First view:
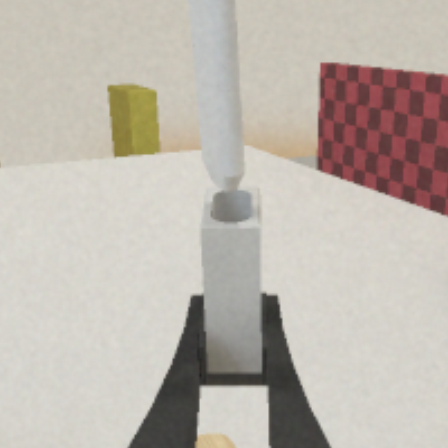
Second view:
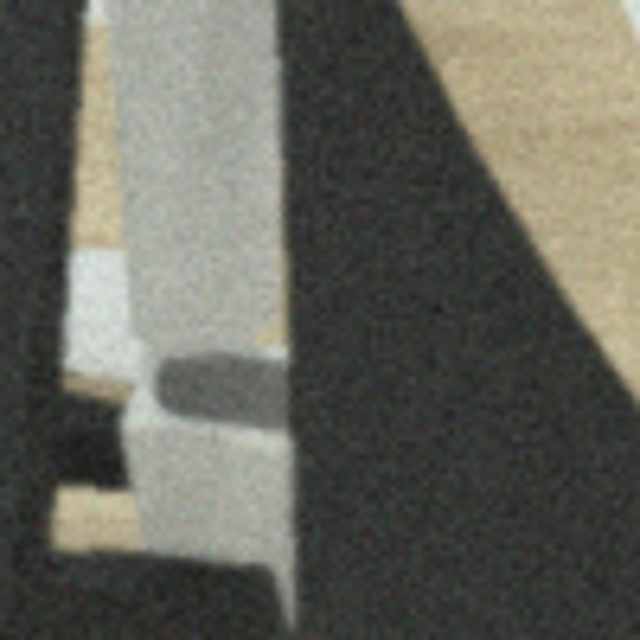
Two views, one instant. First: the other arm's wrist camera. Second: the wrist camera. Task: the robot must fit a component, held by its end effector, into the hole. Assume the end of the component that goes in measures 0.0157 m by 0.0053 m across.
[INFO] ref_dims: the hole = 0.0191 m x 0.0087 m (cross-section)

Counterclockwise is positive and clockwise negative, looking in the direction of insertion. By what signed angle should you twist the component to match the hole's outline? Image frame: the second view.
-22°
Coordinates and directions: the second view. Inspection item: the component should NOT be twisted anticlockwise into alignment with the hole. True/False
True
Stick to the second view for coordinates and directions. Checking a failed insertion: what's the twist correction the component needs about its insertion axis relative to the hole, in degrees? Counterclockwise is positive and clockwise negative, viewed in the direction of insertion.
-22°
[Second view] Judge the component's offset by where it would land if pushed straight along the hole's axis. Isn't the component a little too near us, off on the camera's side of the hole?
No
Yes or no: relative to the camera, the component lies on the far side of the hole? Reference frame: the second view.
Yes
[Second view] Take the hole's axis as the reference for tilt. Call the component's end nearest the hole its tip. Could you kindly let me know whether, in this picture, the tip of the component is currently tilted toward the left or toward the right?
The tip is tilted toward the left.
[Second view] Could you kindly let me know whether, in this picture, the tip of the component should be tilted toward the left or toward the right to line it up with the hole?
The tip should be tilted toward the right.
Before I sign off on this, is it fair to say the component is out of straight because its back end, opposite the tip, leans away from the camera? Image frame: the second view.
Yes
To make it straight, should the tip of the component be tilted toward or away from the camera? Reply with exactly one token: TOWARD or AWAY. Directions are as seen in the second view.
AWAY
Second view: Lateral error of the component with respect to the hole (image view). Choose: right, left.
Left
